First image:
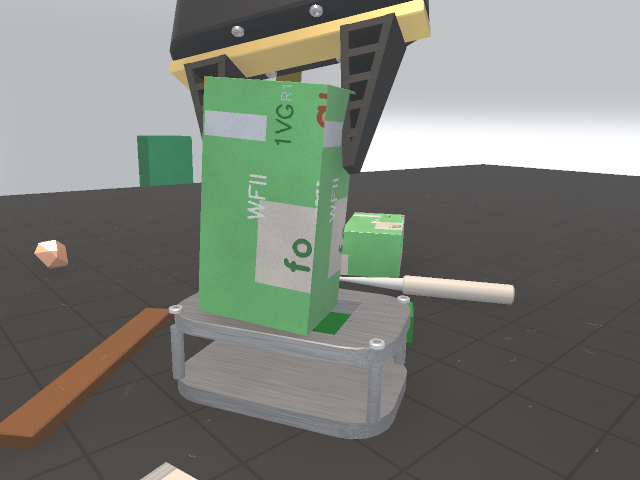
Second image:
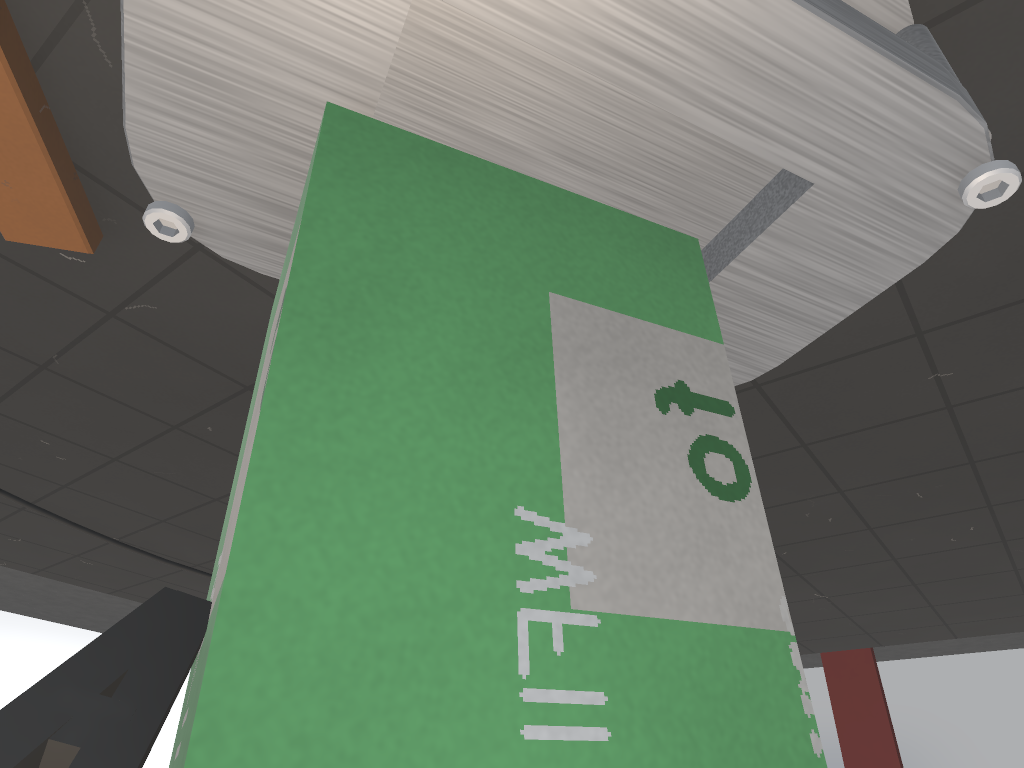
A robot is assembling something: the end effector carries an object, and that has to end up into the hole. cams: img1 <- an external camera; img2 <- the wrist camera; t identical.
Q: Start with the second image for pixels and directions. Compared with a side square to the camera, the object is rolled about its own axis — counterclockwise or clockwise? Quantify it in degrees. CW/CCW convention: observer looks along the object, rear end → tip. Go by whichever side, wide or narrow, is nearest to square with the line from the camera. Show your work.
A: Across its tip, its midline runs from (295,221) to (620,318)
Square to the camera, that would run from (296,270) to (645,278)
So it's rolled about 22° clockwise
Final answer: 22° clockwise

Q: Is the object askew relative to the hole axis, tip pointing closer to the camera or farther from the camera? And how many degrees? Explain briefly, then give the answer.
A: Tip at (473,274)
50 mm back along its center line: (468,692)
If it were straight, that would be at (433,690)
The difference has a component of 2.1 px farther from the camera
At about 2.06 px/mm, that's 2.1 / 2.06 = 1.0 mm
Its rear end leans asin(1.0 / 50) = 1° that way, so its tip points closer to the camera
Final answer: 1° closer

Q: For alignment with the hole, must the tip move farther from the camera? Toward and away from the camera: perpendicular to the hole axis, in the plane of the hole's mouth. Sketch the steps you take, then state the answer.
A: The second image: tip at (473,274), hole at (552,221)
The first image: tip at (270,307), hole at (294,308)
Let g be the gap along the axis, d the offset away from the second image's camera, and s the offset to the right in the second image
s ≈ -9.7 mm
In the second image it looks 6.7 mm out along the axis: 0.67 g + 0.74 d + 0.06 s = 6.7
In the first image it looks 0.4 mm out along the axis: 0.93 g - 0.36 d = 0.4
Solving: g = 3.1 mm, d = 7.0 mm
Final answer: No

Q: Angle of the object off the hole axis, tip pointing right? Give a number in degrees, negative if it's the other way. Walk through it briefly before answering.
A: Tip at (473,274)
50 mm back along its center line: (468,692)
If it were straight, that would be at (433,690)
The difference has a component of 34.4 px right
At about 11.27 px/mm, that's 34.4 / 11.27 = 3.1 mm
Its rear end leans asin(3.1 / 50) = 4° that way, so its tip points left
Final answer: -4
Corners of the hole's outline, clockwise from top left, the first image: (221,315), (263,288), (361,302), (334,334)
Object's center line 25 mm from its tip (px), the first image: (274,248)
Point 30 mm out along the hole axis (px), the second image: (552,428)
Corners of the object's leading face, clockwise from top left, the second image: (327,100), (697,238), (562,379), (272,307)
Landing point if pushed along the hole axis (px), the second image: (475,257)
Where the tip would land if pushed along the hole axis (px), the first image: (270,314)

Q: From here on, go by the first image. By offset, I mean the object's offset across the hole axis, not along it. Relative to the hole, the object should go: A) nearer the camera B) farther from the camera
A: B

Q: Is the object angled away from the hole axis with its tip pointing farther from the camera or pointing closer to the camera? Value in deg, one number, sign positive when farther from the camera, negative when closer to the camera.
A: 1
